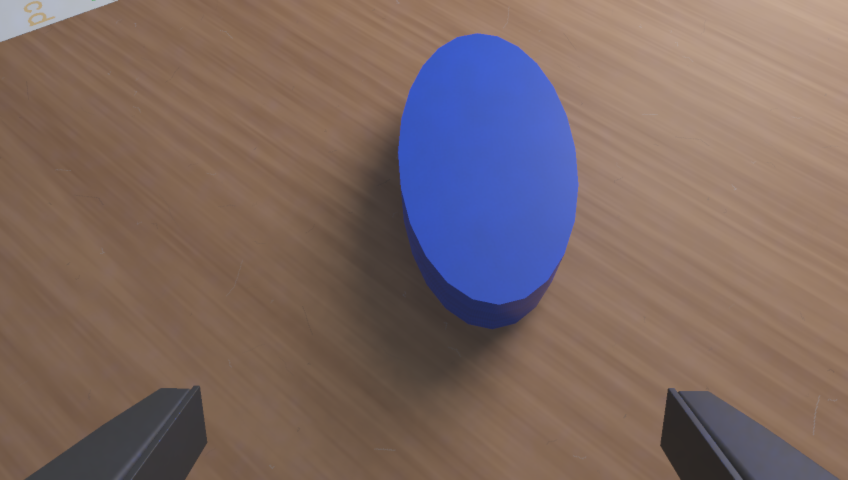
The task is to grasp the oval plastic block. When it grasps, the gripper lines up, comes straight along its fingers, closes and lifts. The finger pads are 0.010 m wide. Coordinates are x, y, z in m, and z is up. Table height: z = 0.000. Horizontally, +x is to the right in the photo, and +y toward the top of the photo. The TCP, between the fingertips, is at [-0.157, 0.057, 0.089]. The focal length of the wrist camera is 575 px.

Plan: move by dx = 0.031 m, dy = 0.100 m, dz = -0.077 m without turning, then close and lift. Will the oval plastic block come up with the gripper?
No.

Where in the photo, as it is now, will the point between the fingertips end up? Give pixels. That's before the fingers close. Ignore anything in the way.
[518, 170]

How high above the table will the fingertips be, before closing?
0.012 m

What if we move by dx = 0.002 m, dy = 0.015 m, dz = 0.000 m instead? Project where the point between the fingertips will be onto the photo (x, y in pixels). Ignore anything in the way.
[441, 321]

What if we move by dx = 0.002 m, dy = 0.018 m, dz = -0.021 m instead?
[439, 344]

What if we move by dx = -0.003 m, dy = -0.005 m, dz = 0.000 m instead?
[409, 452]
